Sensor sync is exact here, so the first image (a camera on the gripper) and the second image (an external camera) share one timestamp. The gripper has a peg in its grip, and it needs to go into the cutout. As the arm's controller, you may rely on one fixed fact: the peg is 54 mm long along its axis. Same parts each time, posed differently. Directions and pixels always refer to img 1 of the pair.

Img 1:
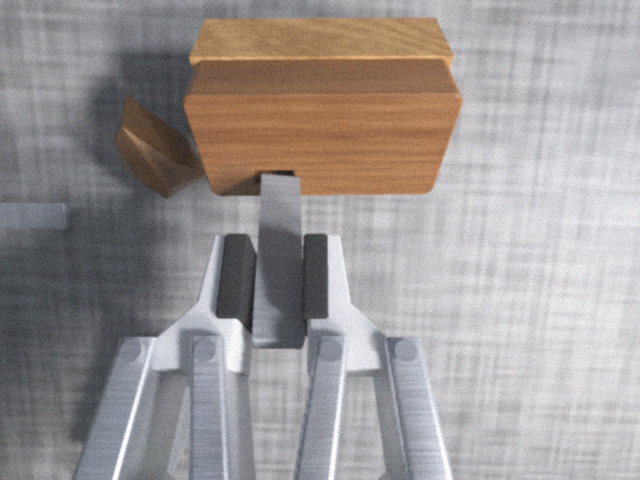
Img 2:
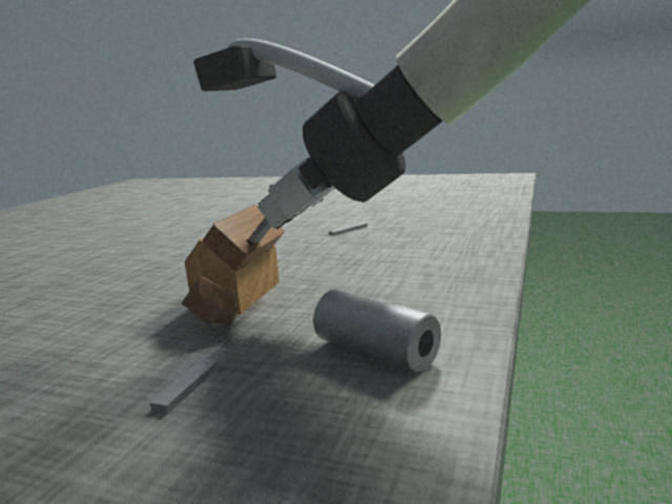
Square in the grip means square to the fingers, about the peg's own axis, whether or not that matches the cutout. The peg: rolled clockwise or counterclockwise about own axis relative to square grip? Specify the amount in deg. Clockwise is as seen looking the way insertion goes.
clockwise, 9.5°
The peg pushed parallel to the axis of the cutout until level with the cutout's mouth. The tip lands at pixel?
[280, 179]
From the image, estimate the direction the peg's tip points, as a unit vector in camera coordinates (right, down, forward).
[-0.06, -0.79, 0.61]

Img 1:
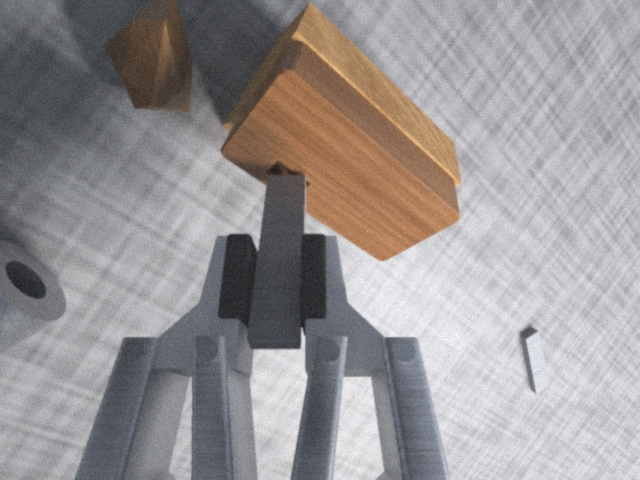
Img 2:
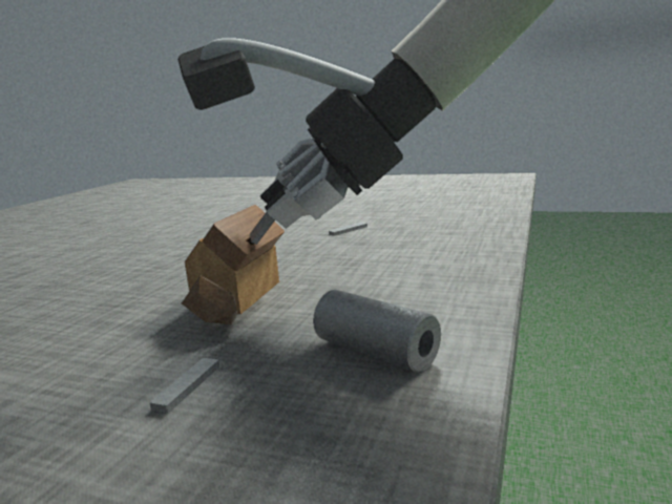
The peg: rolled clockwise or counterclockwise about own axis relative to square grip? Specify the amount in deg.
0.0°
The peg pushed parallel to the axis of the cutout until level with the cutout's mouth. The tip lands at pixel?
[287, 177]
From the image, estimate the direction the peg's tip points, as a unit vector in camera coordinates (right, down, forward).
[0.00, -0.80, 0.60]
